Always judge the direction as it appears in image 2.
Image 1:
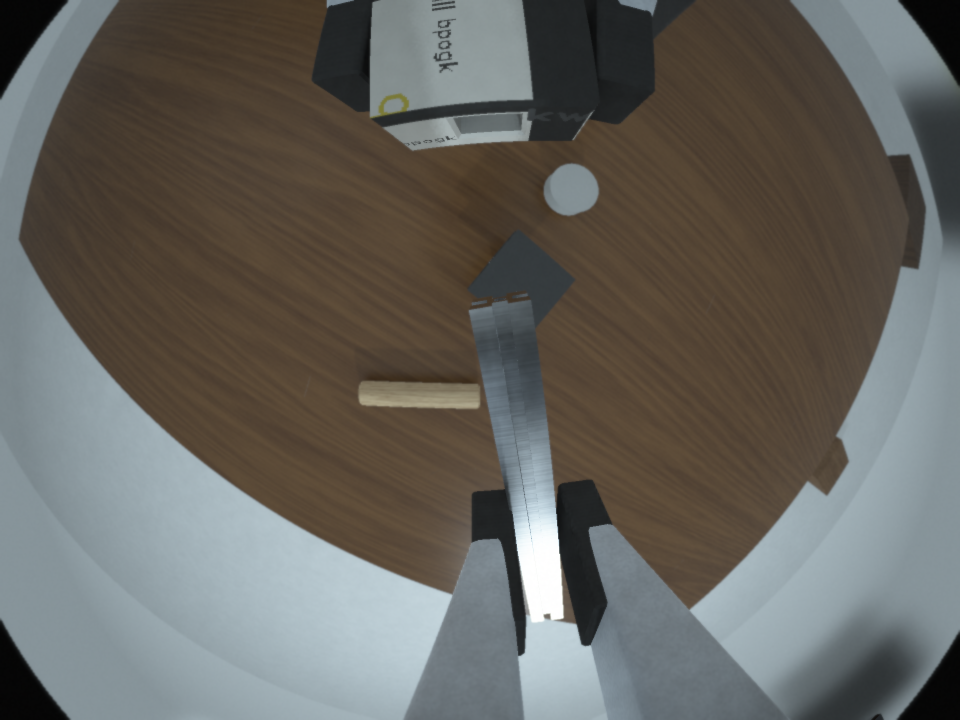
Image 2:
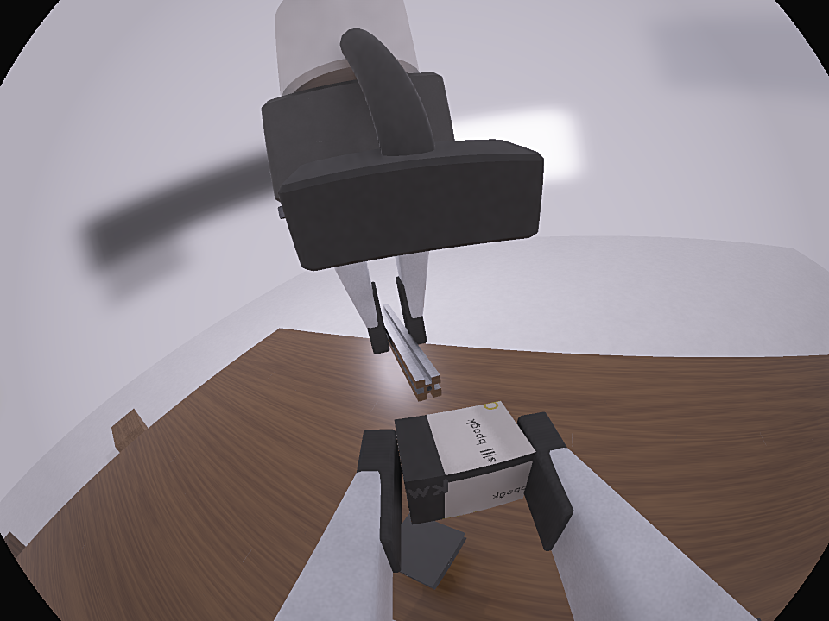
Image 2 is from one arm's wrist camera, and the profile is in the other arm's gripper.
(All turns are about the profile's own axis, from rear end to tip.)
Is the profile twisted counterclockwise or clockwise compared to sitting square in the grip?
clockwise
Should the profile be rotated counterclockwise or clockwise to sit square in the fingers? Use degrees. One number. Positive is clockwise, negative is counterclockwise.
-4
